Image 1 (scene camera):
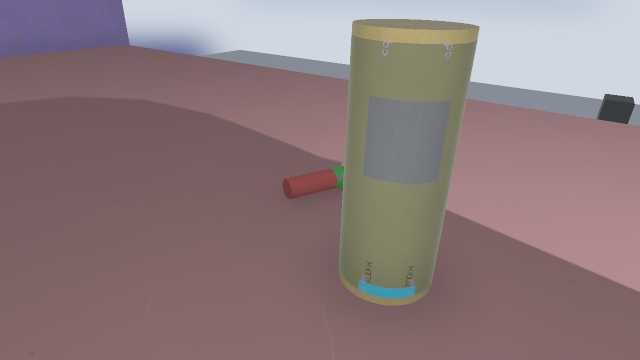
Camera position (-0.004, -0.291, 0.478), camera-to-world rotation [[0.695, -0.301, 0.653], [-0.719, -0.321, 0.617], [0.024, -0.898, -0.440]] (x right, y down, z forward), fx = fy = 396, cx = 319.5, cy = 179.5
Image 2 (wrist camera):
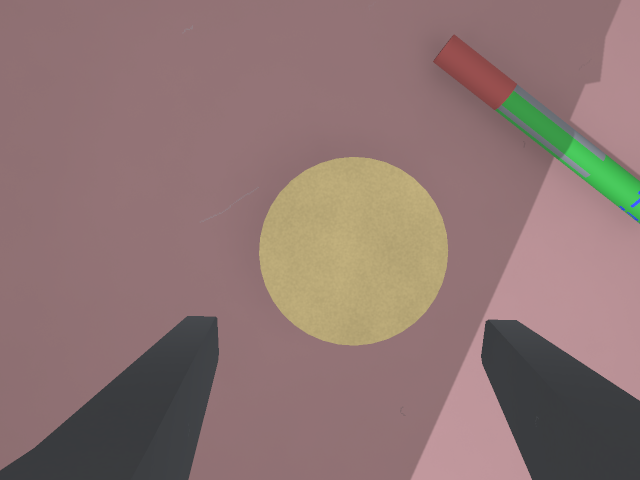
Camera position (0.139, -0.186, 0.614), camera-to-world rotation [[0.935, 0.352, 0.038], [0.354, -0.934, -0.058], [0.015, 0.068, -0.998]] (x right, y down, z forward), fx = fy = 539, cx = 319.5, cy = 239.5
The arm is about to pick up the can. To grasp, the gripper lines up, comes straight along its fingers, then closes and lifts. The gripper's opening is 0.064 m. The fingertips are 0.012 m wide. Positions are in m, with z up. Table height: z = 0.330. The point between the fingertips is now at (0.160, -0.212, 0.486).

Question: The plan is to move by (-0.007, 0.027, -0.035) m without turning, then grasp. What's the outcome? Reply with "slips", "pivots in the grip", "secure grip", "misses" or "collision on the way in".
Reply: secure grip

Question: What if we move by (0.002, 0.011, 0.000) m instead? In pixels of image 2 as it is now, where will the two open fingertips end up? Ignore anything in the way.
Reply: (241, 297) and (507, 300)

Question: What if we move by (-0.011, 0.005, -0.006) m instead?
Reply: (189, 297) and (444, 300)

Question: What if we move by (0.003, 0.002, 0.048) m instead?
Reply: (187, 408) and (607, 411)

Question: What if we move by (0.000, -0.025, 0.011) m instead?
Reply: (171, 452) and (456, 454)

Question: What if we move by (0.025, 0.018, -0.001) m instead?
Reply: (342, 301) and (605, 304)

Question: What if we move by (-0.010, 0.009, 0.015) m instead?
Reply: (175, 299) and (478, 302)

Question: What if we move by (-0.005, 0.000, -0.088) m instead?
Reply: (244, 278) and (403, 280)

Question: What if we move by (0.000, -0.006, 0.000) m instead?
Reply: (209, 360) and (473, 363)
